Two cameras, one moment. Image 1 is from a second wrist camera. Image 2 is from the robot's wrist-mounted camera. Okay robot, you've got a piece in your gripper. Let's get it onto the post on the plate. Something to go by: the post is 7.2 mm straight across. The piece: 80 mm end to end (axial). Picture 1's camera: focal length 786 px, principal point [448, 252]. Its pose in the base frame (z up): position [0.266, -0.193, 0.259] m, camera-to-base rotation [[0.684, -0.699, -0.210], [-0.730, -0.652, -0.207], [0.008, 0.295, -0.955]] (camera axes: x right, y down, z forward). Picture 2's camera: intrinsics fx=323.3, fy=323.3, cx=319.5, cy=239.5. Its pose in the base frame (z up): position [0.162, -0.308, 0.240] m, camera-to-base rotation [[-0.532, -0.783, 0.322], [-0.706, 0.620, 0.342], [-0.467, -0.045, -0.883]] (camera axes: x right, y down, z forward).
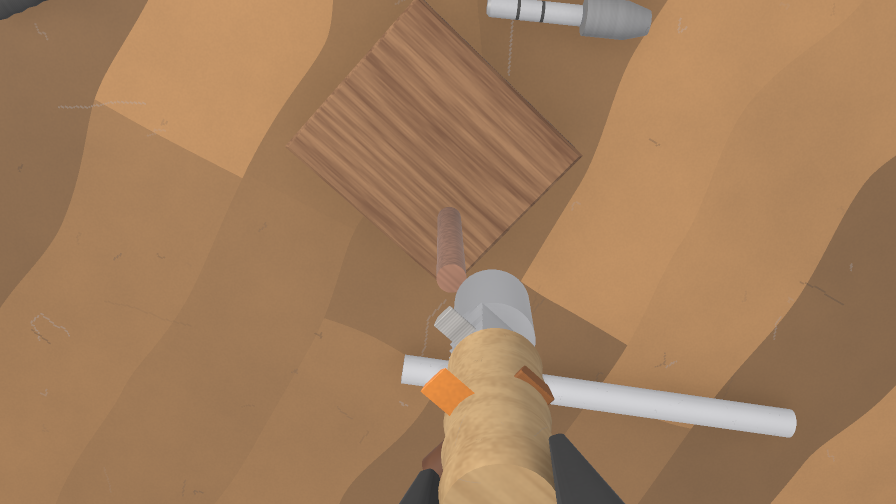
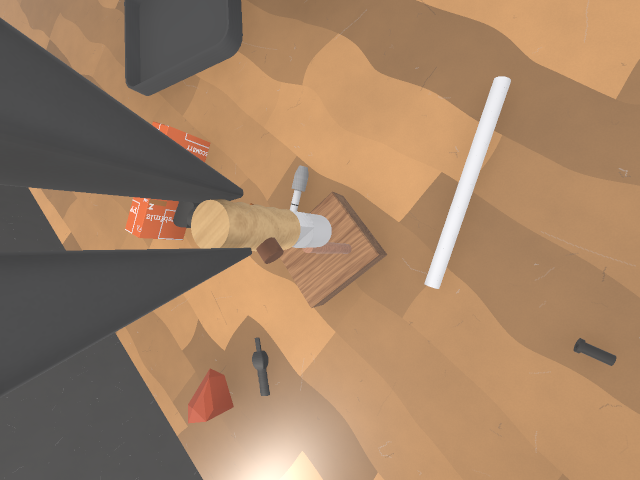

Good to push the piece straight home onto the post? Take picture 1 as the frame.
No. Swing the piece's rear end 3° to the right, pivoting on its leading end. Shift the piece 9.0 mm to the left and 6.8 mm toward the viewer. Then slide it straight on.
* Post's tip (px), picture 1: [451, 278]
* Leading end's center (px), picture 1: [491, 304]
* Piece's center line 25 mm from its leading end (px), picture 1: [494, 349]
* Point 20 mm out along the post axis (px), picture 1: [452, 308]
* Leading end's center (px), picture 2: [317, 231]
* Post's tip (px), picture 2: [307, 246]
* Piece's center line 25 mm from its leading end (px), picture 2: [293, 229]
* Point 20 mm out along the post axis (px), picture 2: [288, 245]
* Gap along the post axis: 2.1 mm
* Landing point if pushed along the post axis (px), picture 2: [318, 231]
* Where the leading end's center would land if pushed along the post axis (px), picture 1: [491, 300]
